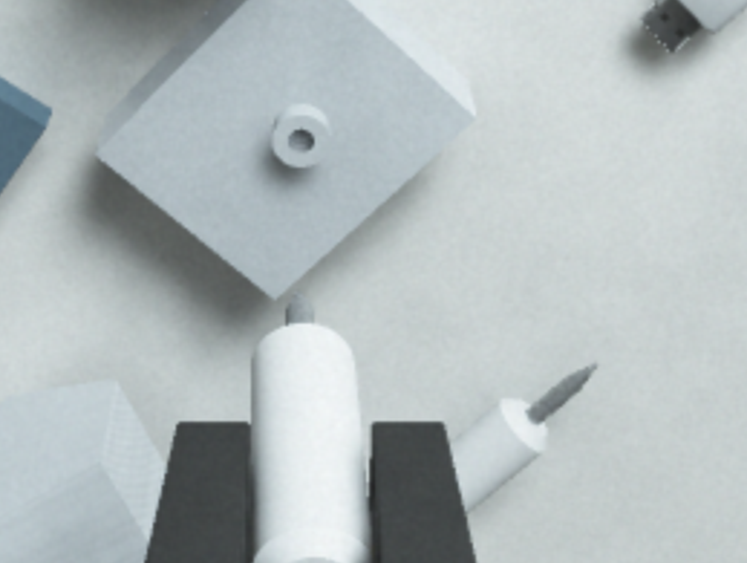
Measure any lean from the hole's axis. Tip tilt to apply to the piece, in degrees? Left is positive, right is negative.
-1.9°
